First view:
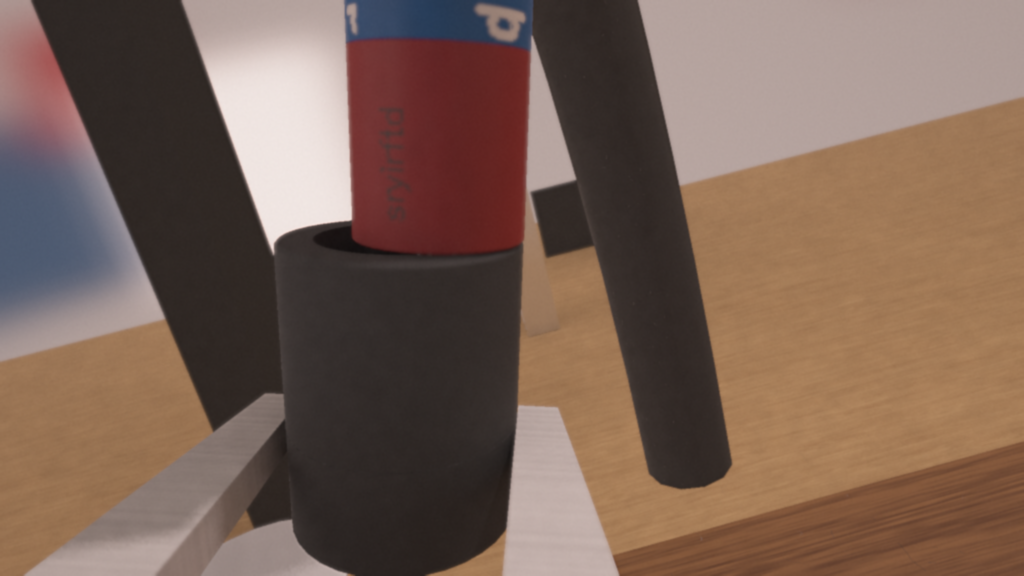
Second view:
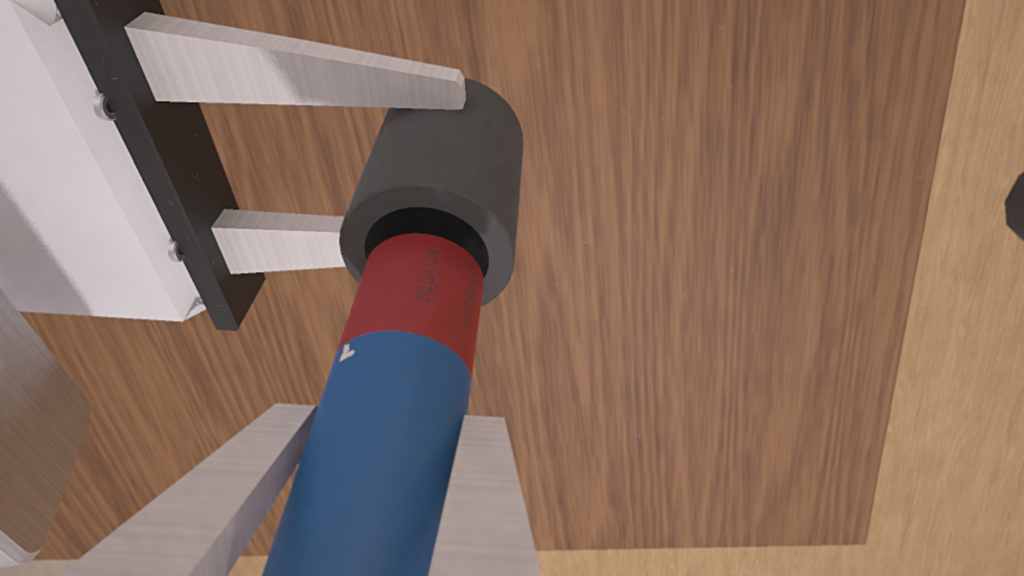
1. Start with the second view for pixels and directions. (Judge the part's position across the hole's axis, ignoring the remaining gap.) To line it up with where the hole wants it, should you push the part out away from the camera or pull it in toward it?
Pull in
